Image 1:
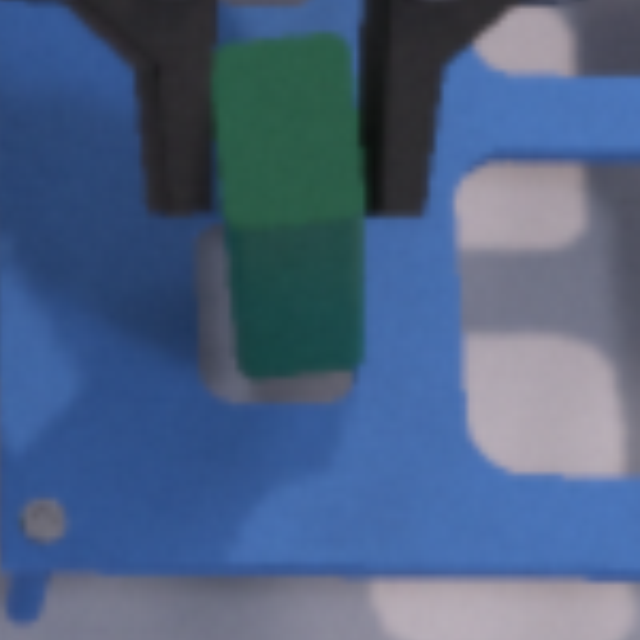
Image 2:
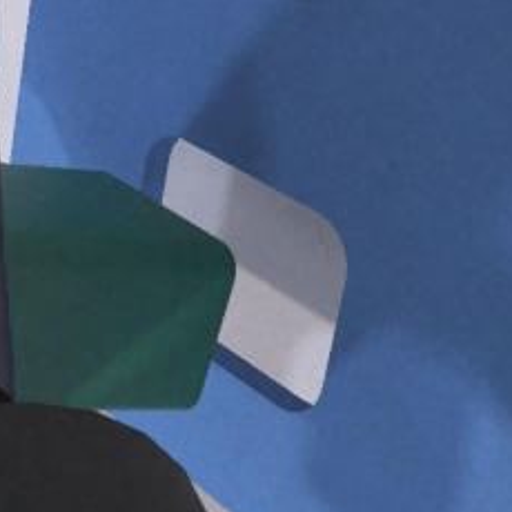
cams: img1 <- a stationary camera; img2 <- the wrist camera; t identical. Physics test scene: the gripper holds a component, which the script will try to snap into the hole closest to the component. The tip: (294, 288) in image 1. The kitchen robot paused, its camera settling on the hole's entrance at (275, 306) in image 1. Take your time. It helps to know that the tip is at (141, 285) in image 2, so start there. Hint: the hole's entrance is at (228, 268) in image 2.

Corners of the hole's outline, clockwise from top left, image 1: (193, 210), (348, 212), (357, 404), (200, 401)
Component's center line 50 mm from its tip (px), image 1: (286, 131)
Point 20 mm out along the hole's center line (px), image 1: (298, 234)
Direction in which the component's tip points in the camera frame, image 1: [0.14, 0.21, 0.97]
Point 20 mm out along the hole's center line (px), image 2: (64, 303)
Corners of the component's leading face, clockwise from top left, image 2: (94, 163), (244, 253), (194, 421), (54, 312)
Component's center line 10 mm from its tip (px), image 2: (56, 281)
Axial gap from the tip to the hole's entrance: 0.90 cm
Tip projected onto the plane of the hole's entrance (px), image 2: (212, 270)
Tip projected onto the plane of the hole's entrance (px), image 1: (284, 320)

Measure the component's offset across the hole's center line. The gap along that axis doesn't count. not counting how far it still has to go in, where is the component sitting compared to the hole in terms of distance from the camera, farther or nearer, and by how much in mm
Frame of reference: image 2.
farther, 2.3 mm

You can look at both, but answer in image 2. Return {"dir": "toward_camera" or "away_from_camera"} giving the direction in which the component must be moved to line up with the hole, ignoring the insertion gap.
{"dir": "toward_camera"}

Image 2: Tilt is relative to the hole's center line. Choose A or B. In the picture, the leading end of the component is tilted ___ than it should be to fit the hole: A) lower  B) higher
A

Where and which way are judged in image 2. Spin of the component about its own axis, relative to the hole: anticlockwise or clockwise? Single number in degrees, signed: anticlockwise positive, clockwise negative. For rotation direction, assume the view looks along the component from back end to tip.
3

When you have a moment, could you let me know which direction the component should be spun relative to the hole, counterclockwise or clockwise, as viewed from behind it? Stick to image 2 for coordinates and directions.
Clockwise

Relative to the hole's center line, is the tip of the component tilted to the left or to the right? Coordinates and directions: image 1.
Right

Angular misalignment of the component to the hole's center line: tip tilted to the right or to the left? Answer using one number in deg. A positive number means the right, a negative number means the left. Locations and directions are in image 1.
8
